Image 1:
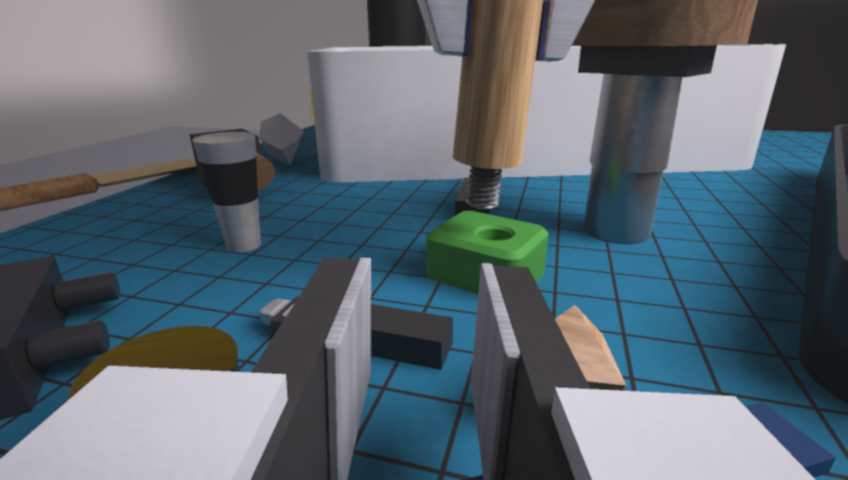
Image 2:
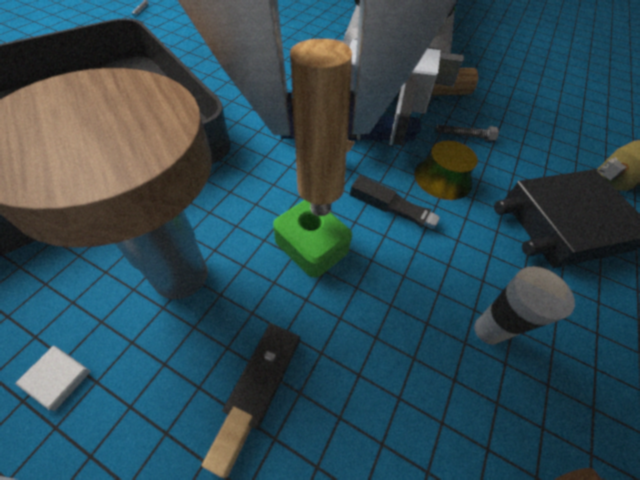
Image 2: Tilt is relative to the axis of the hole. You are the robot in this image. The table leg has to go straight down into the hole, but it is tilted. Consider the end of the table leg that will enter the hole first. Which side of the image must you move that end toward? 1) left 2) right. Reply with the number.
1
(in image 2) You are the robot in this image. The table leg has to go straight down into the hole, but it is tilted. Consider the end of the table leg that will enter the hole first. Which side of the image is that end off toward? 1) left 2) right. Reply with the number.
2
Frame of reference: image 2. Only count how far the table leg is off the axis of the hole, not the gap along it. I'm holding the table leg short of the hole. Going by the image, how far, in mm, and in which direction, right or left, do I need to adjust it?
4 mm, left
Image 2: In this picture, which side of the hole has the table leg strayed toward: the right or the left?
It has strayed toward the right.
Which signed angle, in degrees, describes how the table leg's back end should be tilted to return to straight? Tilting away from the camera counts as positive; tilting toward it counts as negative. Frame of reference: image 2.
-2°
